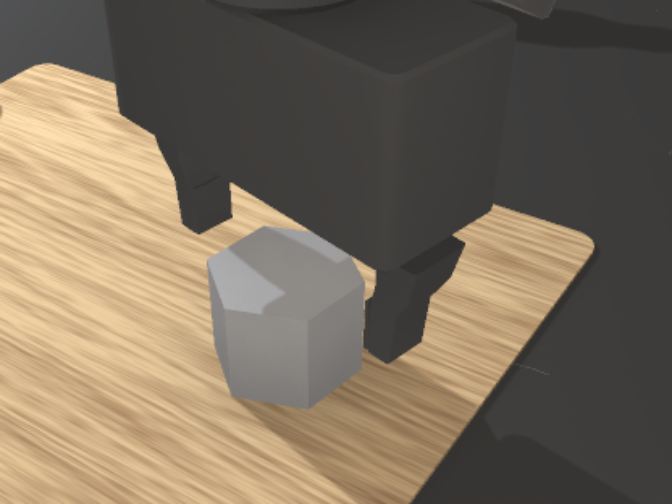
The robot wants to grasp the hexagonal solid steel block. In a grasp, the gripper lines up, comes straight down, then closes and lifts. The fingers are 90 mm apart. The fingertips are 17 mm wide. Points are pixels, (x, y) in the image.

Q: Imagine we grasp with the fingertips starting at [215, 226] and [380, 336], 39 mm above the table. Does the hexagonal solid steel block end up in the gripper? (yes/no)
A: yes
